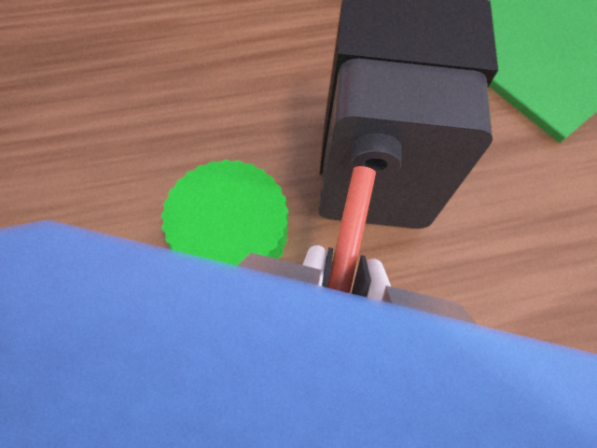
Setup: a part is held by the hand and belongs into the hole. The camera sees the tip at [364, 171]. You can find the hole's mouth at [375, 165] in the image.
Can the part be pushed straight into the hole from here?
Not yet. Tilt the part's rear end 9 degrees right and 9 degrees closer to the camera, pivoting on its tip. Shift the part 3.8 mm right and 0.7 mm farther from the camera. Then slide it straight in.

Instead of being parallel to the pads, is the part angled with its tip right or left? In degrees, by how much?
0 degrees

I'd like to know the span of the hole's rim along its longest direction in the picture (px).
23 px

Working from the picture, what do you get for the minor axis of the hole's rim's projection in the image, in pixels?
13 px

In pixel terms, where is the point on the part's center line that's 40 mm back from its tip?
[340, 280]

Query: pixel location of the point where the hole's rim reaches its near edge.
[375, 159]

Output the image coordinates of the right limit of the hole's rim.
[387, 165]

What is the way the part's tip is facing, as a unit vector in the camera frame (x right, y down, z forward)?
[0.24, -0.94, 0.24]

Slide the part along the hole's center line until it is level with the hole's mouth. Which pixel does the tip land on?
[364, 164]

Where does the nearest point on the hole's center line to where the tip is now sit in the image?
[375, 172]
